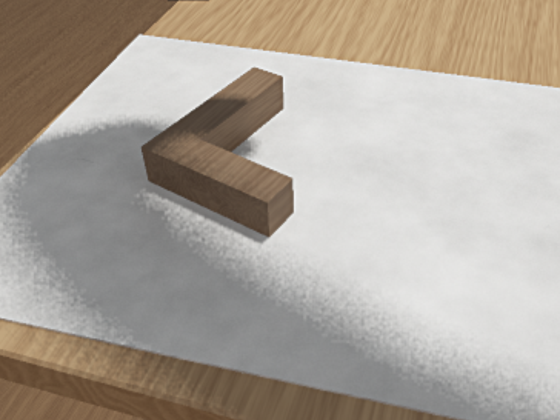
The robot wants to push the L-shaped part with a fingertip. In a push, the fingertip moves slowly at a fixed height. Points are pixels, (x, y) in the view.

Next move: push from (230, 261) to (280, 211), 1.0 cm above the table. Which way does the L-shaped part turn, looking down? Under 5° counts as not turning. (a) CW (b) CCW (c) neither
b
